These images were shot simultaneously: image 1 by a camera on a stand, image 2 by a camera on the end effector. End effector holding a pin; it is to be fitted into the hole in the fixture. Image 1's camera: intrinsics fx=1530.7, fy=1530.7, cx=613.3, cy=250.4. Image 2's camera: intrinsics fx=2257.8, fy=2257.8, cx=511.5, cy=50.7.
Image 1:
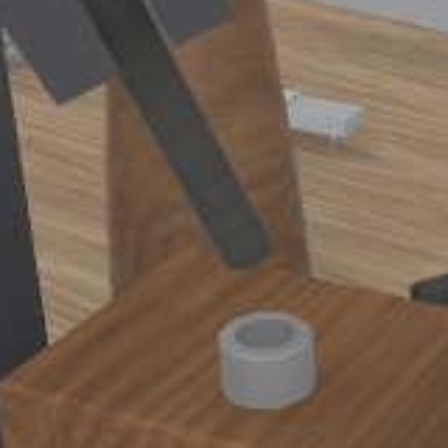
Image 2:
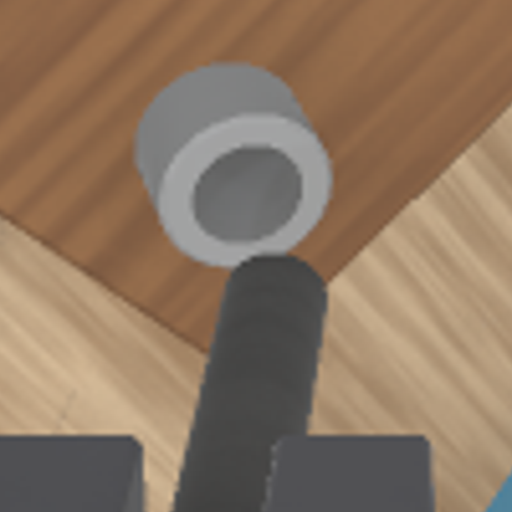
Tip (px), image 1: [250, 257]
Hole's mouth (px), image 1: [265, 333]
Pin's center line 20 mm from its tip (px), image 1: [183, 134]
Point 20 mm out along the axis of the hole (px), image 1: [256, 206]
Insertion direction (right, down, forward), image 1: [-0.04, 0.89, 0.46]
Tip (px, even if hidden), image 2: [276, 294]
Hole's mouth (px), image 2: [248, 195]
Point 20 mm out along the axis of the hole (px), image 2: [325, 348]
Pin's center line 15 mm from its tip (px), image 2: [253, 411]
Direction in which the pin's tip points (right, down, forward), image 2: [0.00, -0.39, 0.92]
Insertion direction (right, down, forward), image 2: [-0.35, -0.45, 0.82]
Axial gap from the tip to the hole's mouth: 12.6 mm
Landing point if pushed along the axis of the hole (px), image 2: [230, 201]
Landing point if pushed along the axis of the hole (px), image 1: [256, 336]
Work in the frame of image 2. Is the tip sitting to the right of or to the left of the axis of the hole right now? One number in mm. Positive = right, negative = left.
-1.3
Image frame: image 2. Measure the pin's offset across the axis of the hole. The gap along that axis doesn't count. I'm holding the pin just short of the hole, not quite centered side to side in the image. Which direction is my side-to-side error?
Leftward.
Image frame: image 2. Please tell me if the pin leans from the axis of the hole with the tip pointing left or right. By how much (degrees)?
17.3° right
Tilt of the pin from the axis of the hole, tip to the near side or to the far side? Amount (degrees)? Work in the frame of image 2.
13.0° to the far side
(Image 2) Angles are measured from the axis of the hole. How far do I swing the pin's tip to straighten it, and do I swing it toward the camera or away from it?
13.0°, toward the camera
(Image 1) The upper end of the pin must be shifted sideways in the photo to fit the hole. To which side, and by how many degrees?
Right, 21.5°
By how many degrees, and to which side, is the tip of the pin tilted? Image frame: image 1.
21.5° to the right
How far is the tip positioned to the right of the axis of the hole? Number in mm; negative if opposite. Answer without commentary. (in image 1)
-1.2
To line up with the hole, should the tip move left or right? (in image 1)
Right
